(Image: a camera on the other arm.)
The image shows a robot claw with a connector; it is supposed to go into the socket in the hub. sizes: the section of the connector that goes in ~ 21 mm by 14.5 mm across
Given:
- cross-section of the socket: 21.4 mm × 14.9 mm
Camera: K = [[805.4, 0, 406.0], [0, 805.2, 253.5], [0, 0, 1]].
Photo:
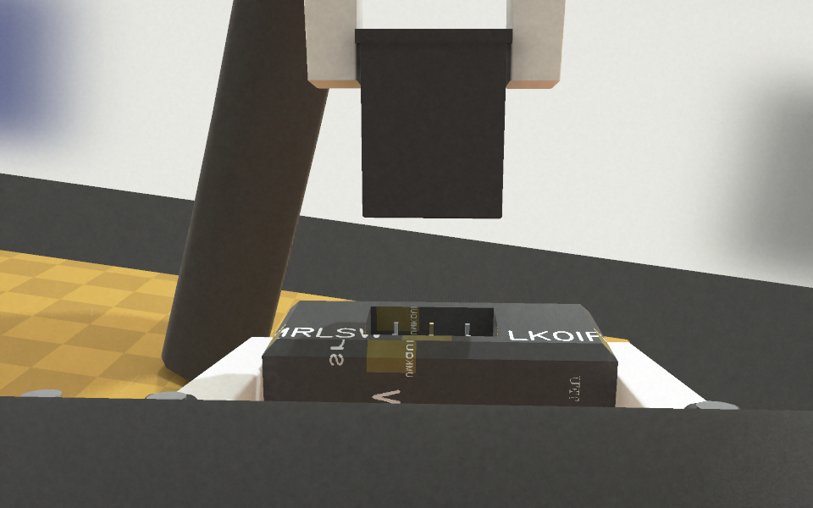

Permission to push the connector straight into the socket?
Yes. It's lined up and straight, so guide it straight in.

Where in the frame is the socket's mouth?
[431, 320]

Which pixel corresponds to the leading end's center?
[432, 209]

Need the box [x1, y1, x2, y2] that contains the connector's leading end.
[362, 201, 501, 219]

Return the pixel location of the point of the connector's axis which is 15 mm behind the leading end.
[433, 114]

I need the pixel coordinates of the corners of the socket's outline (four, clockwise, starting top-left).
[370, 306], [493, 307], [499, 336], [362, 334]

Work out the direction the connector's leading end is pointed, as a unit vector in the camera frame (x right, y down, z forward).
[0.00, 0.97, 0.23]

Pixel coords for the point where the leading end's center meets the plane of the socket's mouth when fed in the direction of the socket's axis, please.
[431, 320]

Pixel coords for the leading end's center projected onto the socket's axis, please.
[432, 209]
